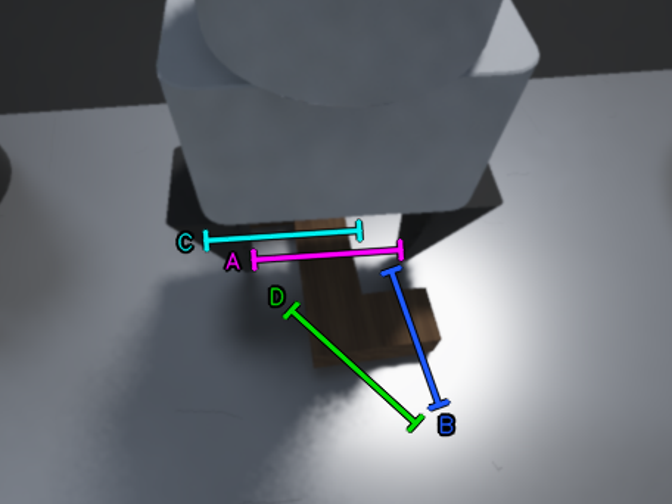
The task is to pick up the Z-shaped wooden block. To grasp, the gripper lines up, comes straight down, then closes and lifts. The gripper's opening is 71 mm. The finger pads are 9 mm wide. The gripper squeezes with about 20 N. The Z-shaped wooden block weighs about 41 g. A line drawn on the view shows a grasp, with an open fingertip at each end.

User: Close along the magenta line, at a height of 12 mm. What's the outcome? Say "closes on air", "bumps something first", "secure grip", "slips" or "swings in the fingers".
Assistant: secure grip
